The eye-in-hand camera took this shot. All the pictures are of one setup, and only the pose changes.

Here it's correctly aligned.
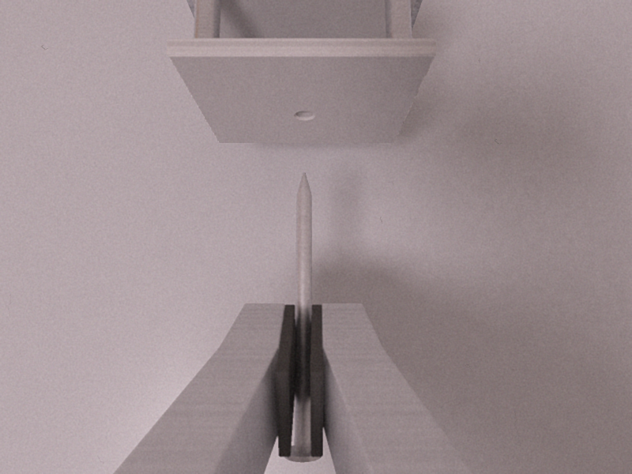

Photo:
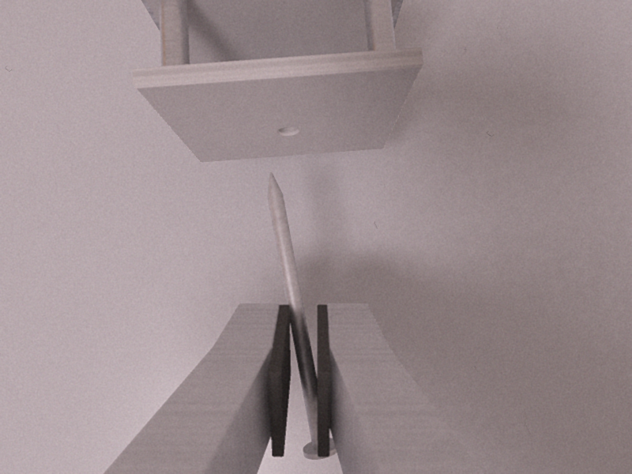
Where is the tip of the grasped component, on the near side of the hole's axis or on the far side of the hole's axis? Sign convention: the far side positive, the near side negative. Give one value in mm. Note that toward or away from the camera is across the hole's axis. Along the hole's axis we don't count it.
+1.1
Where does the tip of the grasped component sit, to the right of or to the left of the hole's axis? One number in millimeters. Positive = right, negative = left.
-4.4
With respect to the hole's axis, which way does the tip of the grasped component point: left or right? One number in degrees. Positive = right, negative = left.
-6.4
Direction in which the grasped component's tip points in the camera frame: [-0.19, -0.98, 0.08]

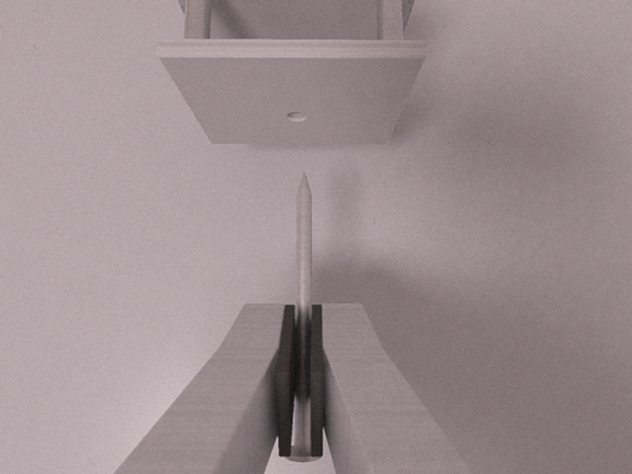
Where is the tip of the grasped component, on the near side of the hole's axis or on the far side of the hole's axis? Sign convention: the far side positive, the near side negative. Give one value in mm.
+0.2
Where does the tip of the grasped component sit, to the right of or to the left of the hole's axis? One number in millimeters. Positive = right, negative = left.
+1.9
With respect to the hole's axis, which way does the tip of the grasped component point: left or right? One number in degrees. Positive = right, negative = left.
0.0
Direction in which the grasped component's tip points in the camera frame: [0.00, -0.99, 0.17]

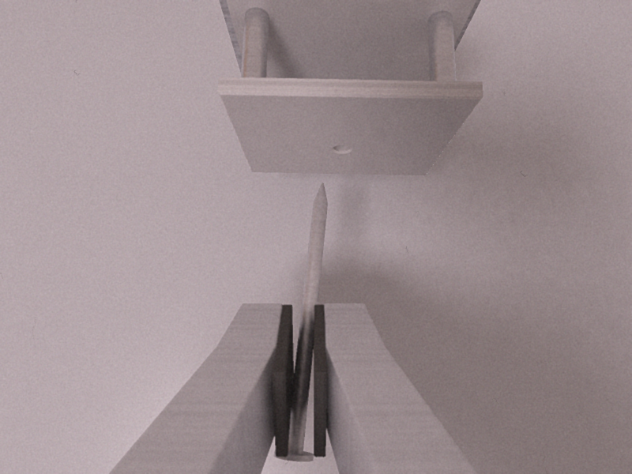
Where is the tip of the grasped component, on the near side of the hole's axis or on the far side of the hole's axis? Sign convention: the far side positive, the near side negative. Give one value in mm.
+4.7
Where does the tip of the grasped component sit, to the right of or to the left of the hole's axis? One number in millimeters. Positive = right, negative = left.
-4.6
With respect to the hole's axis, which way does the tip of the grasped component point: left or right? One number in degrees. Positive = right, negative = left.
+4.3
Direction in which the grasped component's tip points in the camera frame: [0.10, -0.93, 0.35]

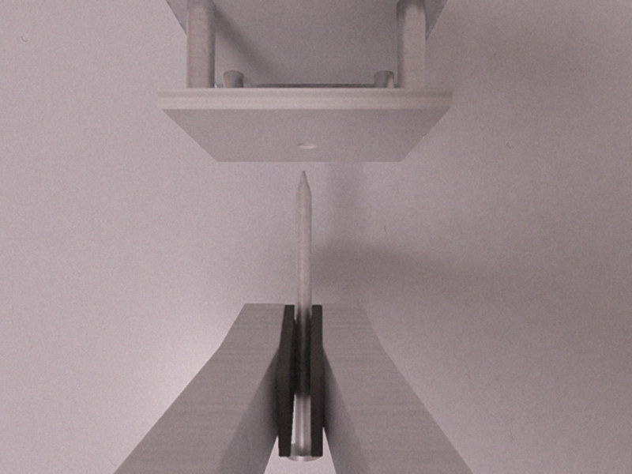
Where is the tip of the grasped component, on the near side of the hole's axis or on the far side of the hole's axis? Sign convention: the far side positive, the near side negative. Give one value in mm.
+2.1
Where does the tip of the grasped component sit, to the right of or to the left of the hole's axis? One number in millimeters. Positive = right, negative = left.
-0.9
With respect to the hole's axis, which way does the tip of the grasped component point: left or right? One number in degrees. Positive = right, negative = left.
0.0
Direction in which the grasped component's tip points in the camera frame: [0.00, -0.99, 0.12]

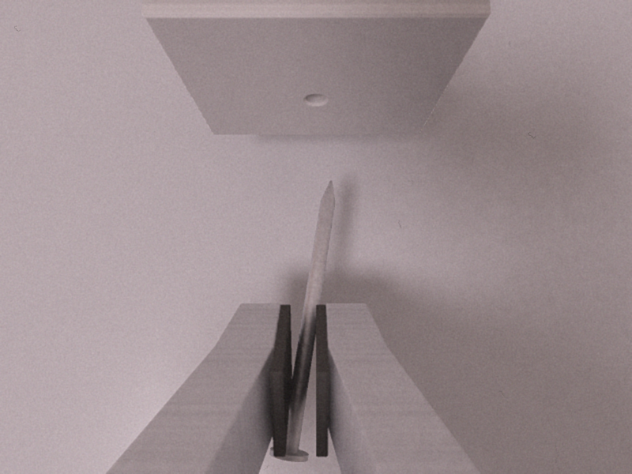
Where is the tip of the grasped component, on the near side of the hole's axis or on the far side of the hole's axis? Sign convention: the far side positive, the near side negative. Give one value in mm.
+21.3
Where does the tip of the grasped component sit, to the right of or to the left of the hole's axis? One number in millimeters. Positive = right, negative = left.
+3.3
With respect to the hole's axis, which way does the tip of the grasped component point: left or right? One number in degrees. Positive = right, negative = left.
+8.5
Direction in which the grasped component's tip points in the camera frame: [0.15, -0.95, 0.29]
